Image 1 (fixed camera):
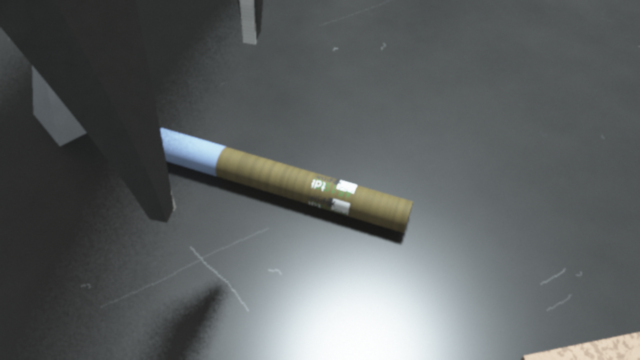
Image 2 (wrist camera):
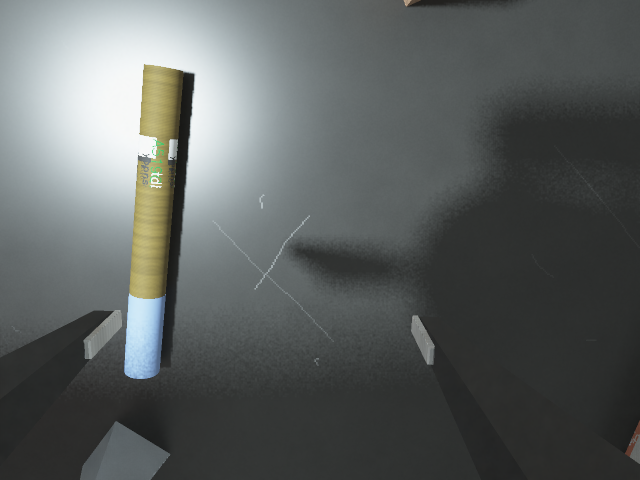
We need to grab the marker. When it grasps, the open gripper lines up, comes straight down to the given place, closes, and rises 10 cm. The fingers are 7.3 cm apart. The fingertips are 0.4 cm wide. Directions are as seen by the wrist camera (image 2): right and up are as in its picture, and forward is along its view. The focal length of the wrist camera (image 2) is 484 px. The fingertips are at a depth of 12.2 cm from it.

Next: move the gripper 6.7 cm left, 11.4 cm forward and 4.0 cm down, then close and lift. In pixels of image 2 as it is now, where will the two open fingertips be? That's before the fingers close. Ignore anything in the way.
(79, 361) and (230, 363)

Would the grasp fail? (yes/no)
no
